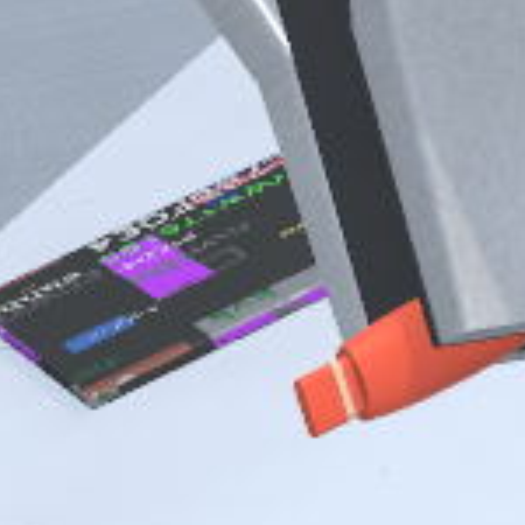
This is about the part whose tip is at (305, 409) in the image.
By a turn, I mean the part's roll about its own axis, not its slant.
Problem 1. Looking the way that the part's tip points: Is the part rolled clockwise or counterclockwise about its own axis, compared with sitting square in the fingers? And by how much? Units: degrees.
Counterclockwise, 15°
